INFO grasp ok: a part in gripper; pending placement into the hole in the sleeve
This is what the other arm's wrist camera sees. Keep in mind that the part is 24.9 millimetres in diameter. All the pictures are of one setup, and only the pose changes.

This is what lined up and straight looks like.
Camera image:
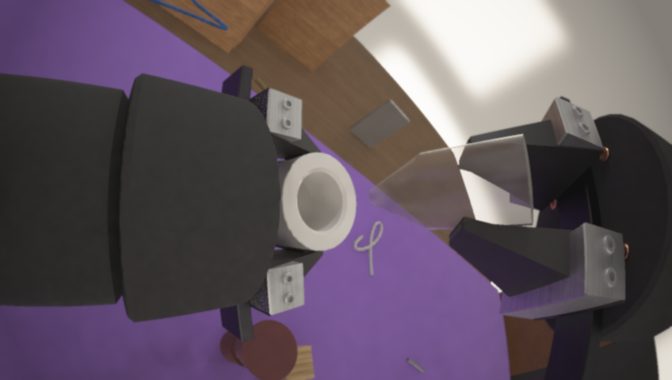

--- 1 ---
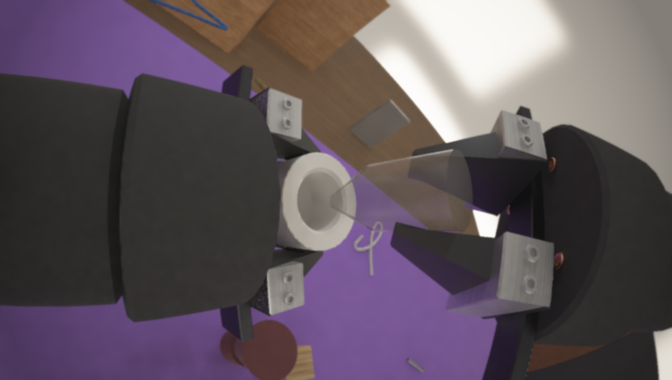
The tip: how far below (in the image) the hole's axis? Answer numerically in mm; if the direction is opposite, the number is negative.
+0.5

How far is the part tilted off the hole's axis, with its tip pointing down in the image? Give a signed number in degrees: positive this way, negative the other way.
-0.3
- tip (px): [334, 201]
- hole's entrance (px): [323, 201]

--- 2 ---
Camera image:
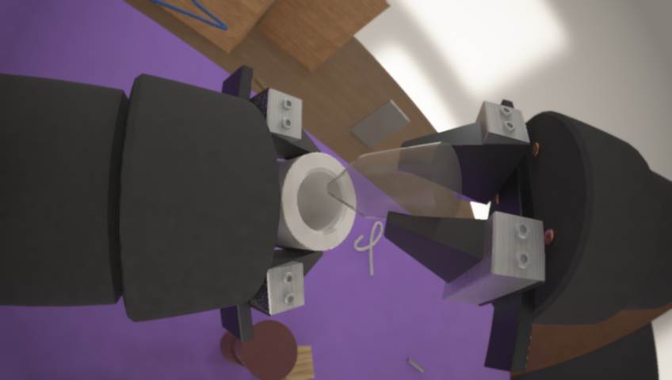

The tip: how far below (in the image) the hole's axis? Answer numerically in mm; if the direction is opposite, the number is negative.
-5.2

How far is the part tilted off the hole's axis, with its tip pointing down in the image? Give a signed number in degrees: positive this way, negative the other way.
-3.0
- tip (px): [331, 188]
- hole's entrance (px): [323, 201]

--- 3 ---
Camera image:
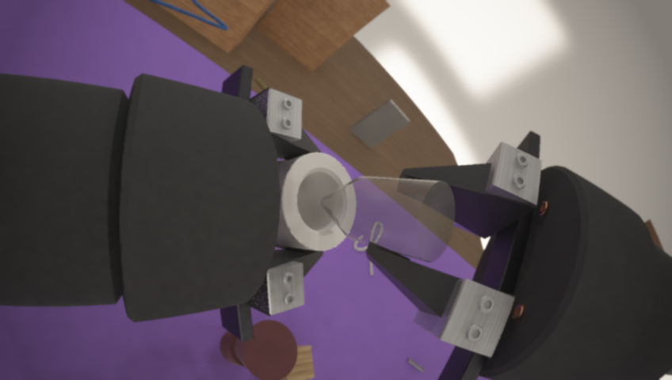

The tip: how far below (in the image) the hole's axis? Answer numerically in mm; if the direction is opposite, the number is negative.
+0.6

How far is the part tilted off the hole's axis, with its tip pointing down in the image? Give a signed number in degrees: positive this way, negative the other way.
-9.7
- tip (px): [326, 202]
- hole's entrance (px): [323, 201]

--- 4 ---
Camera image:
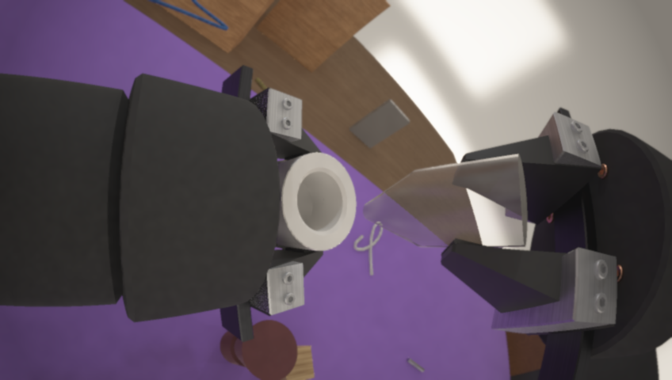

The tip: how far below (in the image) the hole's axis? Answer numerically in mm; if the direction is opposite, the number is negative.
+5.4

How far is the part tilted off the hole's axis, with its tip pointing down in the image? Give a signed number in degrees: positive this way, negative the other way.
0.0
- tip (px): [368, 211]
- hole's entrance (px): [323, 201]

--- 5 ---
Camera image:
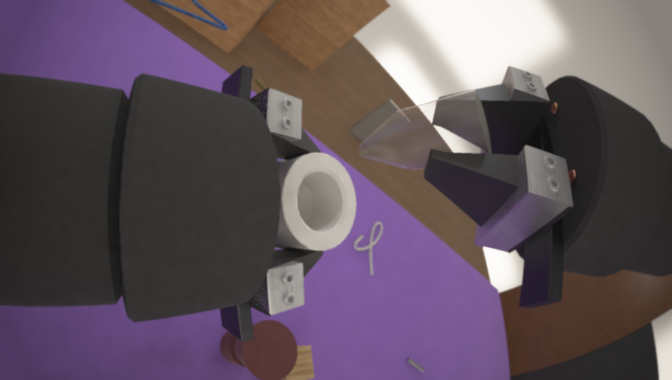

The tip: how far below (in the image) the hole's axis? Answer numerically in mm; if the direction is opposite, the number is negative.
-19.2

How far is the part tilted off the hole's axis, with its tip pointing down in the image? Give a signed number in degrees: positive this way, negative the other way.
+0.4
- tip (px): [362, 150]
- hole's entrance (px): [323, 201]

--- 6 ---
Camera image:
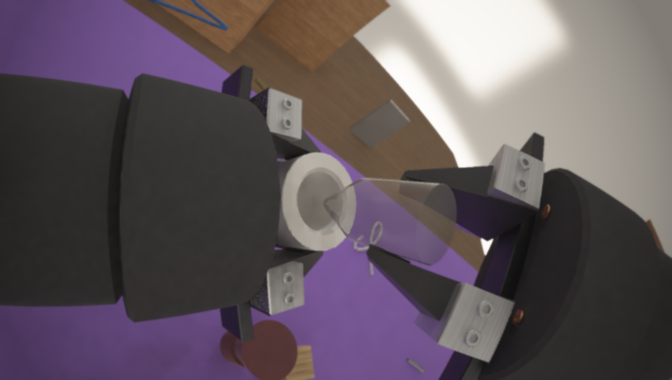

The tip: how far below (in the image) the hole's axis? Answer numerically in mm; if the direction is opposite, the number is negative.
+1.2

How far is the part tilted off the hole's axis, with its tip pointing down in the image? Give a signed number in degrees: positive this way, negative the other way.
-10.0
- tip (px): [328, 203]
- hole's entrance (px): [323, 201]

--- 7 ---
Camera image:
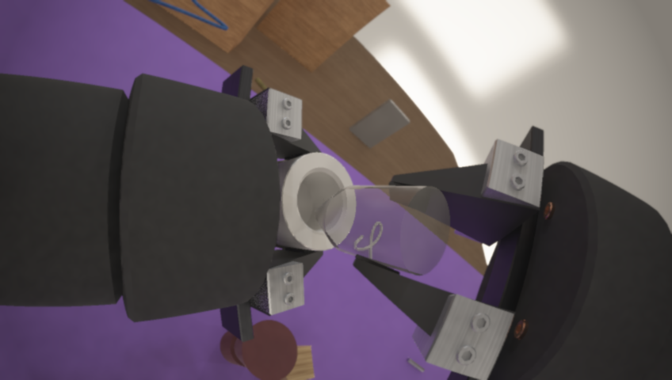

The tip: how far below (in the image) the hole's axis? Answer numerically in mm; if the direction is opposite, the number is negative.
+5.4

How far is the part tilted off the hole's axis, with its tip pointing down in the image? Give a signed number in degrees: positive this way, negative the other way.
-6.5
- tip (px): [320, 213]
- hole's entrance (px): [323, 201]
